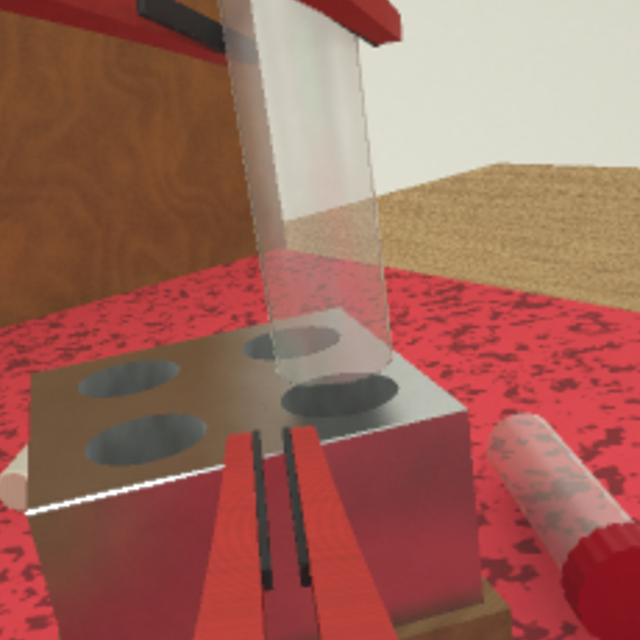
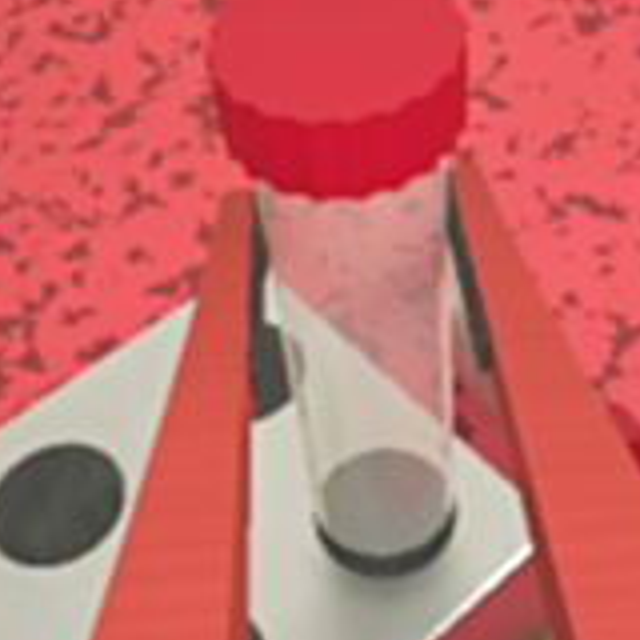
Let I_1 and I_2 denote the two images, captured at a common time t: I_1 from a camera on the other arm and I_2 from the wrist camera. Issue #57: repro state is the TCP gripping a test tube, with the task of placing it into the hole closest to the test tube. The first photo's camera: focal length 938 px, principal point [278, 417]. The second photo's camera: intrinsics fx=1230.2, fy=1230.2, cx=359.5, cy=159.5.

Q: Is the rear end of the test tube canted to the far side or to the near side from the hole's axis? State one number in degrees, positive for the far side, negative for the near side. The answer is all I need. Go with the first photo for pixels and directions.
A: 0
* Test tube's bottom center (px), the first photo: [335, 367]
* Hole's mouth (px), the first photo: [339, 394]
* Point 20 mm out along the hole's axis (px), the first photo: [326, 304]
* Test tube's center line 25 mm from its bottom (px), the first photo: [319, 251]
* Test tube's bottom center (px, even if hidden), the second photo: [383, 492]
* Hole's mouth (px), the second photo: [385, 510]
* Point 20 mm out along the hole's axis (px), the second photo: [378, 447]
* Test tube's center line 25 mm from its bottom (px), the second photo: [374, 407]
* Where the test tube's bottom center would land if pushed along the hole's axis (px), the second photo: [385, 510]
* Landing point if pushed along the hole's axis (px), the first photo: [339, 394]
